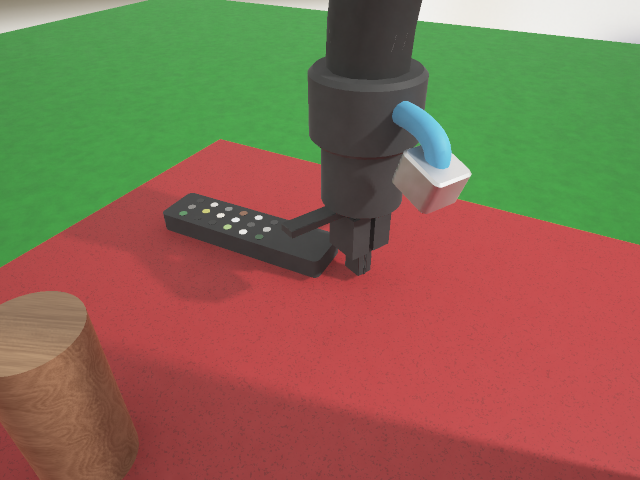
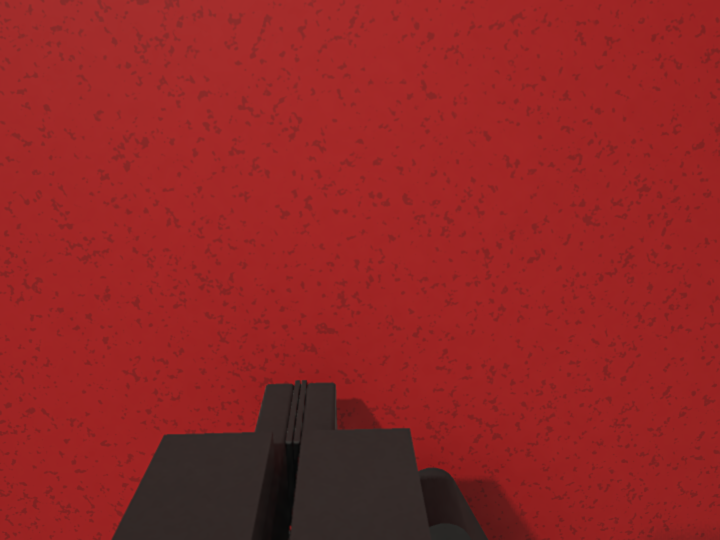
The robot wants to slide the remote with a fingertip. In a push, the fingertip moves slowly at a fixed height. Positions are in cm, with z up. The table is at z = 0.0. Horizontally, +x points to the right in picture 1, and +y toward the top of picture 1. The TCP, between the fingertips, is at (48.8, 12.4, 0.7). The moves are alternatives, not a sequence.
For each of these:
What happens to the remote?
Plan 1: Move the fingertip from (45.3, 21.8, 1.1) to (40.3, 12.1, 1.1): It slides, and turns clockwise by about 45° (seen from above).
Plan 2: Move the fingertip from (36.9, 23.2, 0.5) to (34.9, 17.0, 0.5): It slides, and turns counterclockwise by about 35° (seen from above).
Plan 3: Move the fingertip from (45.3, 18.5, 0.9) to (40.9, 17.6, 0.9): It slides, and turns clockwise by about 15° (seen from above).
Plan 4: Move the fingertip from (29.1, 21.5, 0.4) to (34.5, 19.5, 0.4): It slides along with almost no turn.
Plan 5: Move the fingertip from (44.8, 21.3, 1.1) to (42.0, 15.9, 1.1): It slides, and turns clockwise by about 20° (seen from above).
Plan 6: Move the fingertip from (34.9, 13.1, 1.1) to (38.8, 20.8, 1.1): It slides, and turns clockwise by about 35° (seen from above).
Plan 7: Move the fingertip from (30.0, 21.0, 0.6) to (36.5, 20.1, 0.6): It slides, and turns clockwise by about 10° (seen from above).
